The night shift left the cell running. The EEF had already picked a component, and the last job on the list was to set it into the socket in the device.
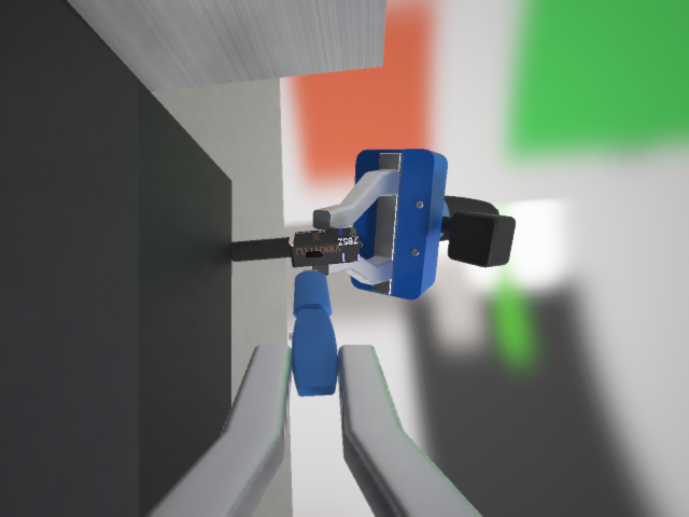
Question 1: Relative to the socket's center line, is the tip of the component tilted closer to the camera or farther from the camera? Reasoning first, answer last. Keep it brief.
Tip at [310, 272]
50 mm back along its center line: [314, 346]
If it were straight, that would be at [306, 350]
The difference has a component of 4.6 px closer to the camera
At about 2.85 px/mm, that's 4.6 / 2.85 = 1.6 mm
Its tail end leans asin(1.6 / 50) = 2° that way, so its tip points farther from the camera
=> farther
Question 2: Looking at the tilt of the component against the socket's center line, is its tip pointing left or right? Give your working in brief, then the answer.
Tip at [310, 272]
50 mm back along its center line: [314, 346]
If it were straight, that would be at [306, 350]
The difference has a component of 7.8 px right
At about 3.57 px/mm, that's 7.8 / 3.57 = 2.2 mm
Its tail end leans asin(2.2 / 50) = 3° that way, so its tip points left
=> left
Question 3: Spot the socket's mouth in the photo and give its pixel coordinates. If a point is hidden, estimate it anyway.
[313, 254]
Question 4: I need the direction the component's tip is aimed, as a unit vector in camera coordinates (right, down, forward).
[-0.12, -0.39, 0.91]
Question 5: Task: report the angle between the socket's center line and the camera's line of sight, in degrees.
23
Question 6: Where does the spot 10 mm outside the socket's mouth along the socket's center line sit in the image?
[313, 263]
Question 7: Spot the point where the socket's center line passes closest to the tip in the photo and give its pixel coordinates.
[312, 271]
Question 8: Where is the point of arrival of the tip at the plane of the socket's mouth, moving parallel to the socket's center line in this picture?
[311, 255]
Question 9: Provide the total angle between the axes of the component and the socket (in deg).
3
